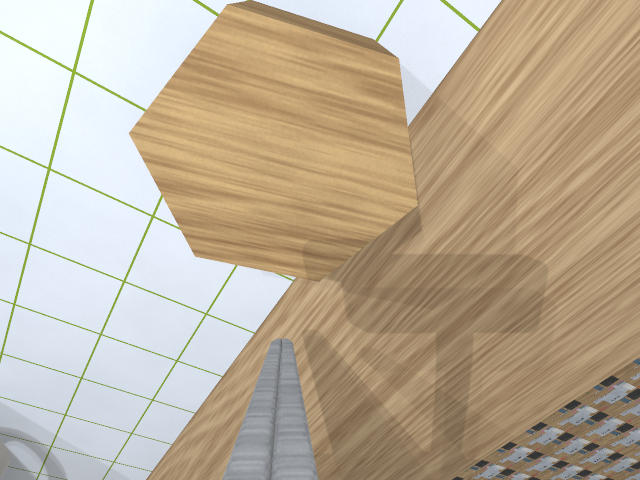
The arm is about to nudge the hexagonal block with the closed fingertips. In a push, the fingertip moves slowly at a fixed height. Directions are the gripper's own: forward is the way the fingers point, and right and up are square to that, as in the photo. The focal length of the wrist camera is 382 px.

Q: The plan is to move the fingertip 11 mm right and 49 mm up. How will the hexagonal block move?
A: It slides, and turns counterclockwise by about 10° (seen from above).

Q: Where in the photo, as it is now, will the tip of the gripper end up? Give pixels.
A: (310, 235)
